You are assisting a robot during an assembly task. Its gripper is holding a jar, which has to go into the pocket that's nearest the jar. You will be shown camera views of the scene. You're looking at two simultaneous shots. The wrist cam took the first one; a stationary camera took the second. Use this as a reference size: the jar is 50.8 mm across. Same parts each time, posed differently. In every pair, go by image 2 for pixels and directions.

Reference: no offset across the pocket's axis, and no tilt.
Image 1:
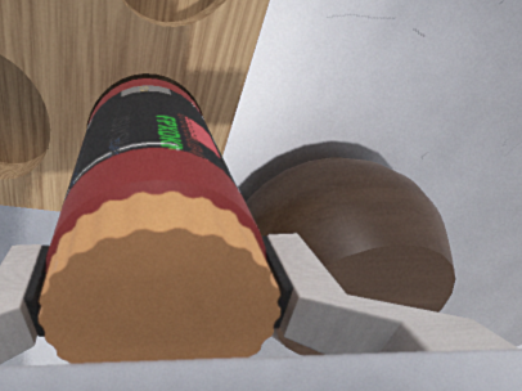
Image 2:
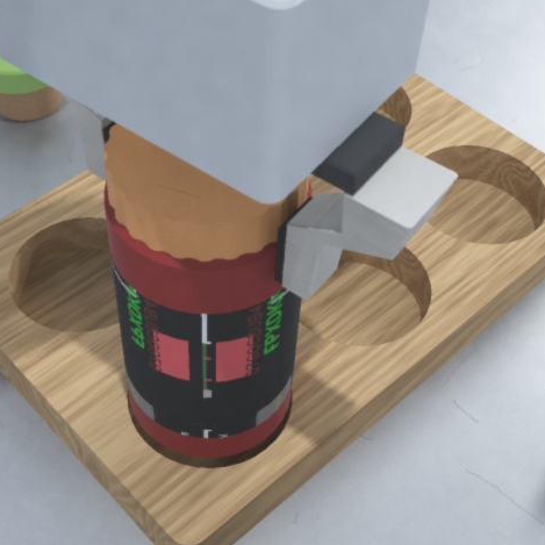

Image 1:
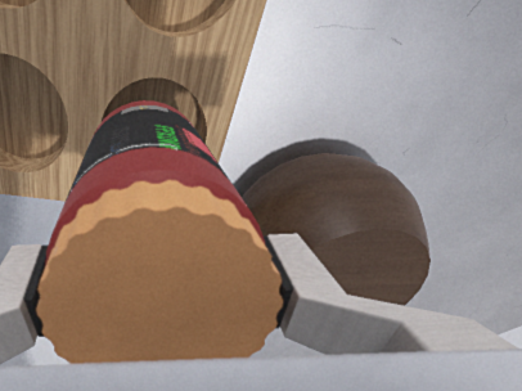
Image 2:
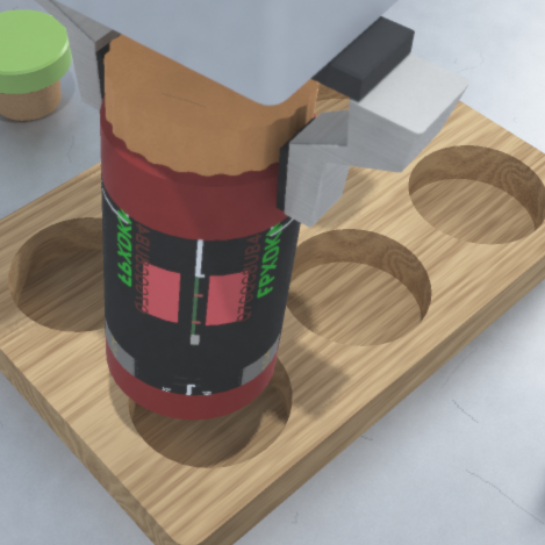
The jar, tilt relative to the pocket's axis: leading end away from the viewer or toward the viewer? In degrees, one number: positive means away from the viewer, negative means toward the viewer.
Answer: -4
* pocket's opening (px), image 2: [209, 394]
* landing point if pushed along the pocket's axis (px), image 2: [192, 393]

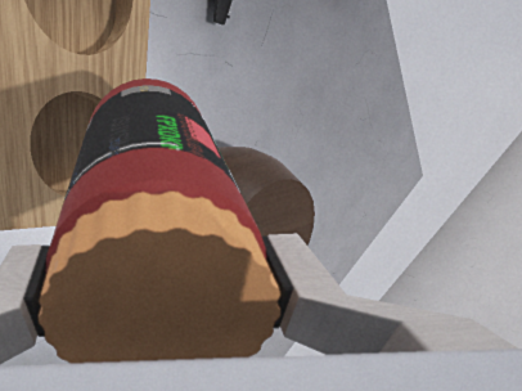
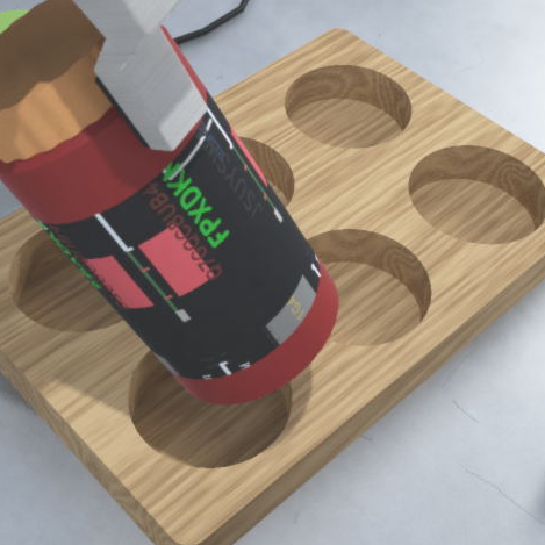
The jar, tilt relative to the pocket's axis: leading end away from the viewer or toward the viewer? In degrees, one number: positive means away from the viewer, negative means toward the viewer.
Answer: -8
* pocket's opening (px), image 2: [209, 394]
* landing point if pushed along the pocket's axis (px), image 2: [254, 412]
